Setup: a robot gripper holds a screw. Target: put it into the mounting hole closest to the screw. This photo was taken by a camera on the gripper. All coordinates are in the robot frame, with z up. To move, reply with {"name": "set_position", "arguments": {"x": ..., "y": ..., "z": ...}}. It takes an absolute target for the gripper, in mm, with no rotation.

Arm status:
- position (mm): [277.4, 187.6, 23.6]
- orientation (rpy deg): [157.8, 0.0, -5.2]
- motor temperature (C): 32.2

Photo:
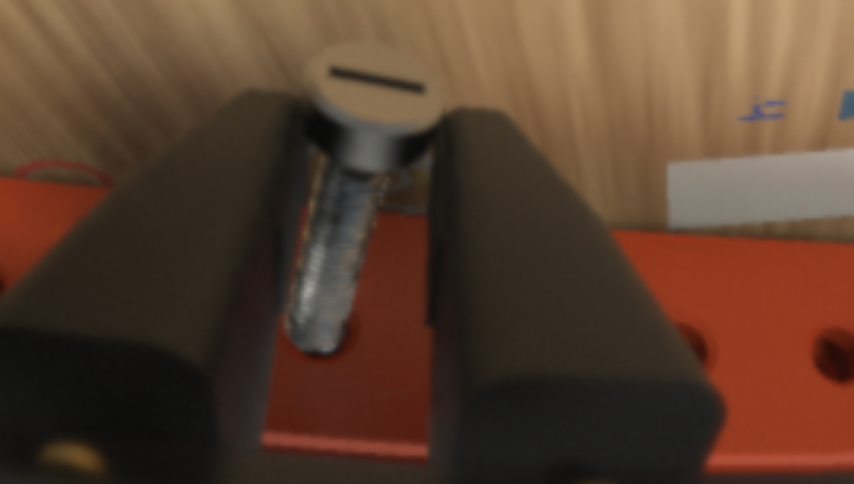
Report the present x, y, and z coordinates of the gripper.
[277.4, 187.6, 23.6]

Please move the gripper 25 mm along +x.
{"name": "set_position", "arguments": {"x": 302.4, "y": 187.6, "z": 23.6}}
